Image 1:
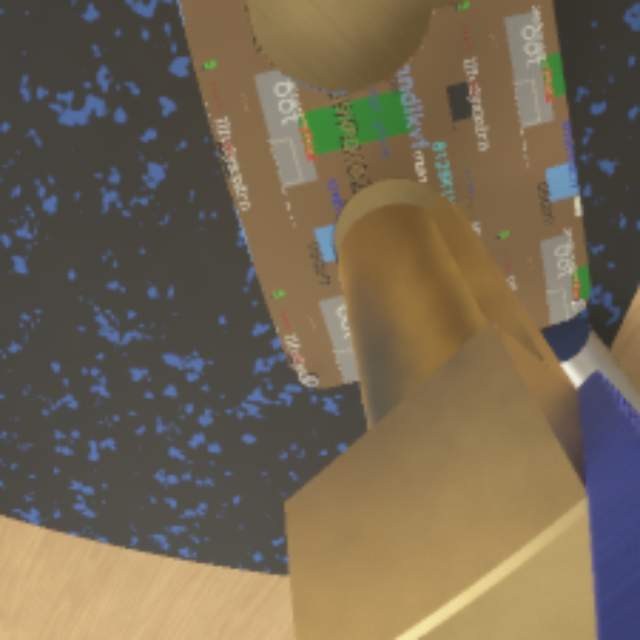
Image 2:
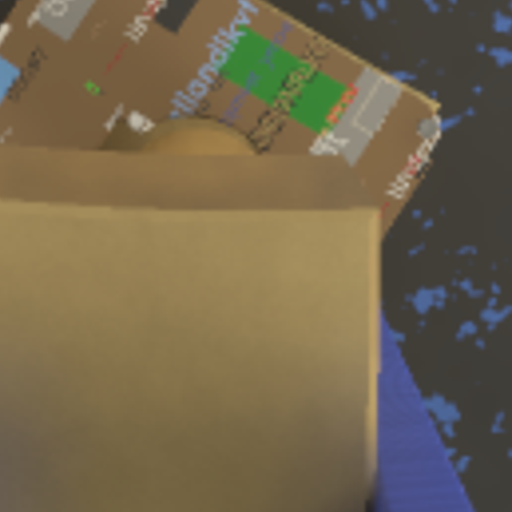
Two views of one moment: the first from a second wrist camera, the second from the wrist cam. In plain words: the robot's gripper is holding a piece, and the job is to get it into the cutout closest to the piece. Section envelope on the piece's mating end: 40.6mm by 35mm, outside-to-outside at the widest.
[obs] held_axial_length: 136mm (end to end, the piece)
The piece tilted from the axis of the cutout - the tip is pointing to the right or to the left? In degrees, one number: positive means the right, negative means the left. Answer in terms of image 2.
0
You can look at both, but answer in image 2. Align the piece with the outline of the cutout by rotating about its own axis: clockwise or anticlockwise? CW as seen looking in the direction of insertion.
Clockwise
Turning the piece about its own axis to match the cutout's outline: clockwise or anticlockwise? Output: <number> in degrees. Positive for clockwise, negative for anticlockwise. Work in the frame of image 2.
32
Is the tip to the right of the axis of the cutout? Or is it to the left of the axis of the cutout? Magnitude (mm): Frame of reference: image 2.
Right, 1.8 mm
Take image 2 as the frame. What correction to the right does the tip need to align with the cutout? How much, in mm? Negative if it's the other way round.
-1.8
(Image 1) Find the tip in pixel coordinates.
(397,257)
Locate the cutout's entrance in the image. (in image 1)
(395,237)
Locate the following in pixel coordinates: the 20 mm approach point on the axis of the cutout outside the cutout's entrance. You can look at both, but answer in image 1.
(406,266)
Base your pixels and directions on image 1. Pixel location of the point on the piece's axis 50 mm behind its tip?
(430,349)
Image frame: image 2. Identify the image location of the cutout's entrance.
(191,193)
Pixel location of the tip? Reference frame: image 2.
(196,201)
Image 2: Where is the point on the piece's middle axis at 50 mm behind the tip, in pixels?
(180,250)
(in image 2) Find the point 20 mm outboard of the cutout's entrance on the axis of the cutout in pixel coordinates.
(185,208)
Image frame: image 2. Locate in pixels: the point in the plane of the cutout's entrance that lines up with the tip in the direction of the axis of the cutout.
(199,193)
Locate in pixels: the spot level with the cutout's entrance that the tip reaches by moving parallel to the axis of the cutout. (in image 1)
(392,242)
